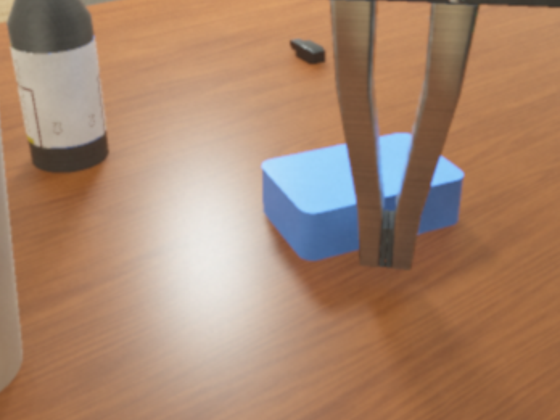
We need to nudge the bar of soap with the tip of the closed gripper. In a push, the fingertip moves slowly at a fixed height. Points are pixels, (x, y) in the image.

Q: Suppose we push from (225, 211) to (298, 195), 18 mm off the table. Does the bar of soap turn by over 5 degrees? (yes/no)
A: no
